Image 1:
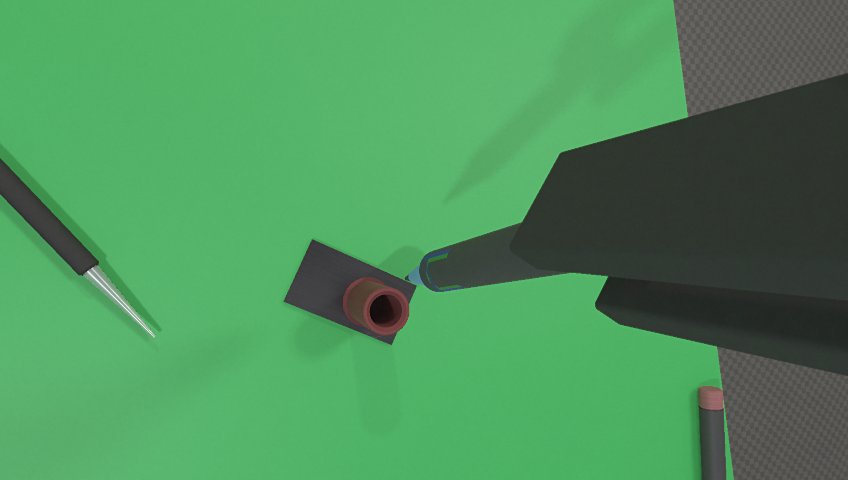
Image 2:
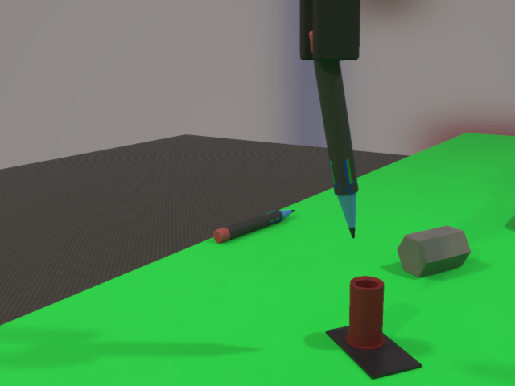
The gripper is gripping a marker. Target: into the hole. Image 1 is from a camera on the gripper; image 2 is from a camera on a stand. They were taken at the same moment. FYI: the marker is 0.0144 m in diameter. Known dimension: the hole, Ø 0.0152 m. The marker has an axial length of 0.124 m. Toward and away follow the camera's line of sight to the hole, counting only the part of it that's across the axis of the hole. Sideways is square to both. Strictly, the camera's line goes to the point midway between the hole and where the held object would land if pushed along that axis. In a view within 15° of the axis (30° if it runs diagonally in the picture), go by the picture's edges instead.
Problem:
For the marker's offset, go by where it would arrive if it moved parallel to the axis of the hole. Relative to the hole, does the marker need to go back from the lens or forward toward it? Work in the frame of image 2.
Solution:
Back from the lens, 14.7 mm.
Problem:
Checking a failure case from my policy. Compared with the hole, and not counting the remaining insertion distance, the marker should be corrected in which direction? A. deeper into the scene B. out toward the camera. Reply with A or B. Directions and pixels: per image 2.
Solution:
A
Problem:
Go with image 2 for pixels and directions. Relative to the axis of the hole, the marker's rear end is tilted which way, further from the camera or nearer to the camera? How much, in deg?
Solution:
Nearer, 4°
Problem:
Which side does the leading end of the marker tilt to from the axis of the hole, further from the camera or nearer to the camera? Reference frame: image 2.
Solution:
Further
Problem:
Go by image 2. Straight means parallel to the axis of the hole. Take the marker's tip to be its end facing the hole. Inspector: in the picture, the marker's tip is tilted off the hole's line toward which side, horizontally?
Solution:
Right
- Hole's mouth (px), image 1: (386, 311)
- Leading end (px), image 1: (406, 278)
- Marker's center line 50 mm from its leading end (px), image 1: (466, 264)
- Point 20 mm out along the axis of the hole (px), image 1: (399, 317)
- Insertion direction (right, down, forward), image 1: [-0.32, 0.00, 0.95]
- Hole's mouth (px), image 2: (367, 282)
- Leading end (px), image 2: (353, 237)
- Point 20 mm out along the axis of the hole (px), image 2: (367, 253)
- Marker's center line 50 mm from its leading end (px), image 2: (341, 158)
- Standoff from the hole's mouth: 34.8 mm
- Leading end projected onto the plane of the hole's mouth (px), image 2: (352, 290)
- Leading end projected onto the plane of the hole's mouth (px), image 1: (384, 273)
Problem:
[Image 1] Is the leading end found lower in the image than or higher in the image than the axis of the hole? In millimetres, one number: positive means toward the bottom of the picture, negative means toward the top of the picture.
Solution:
-15.6
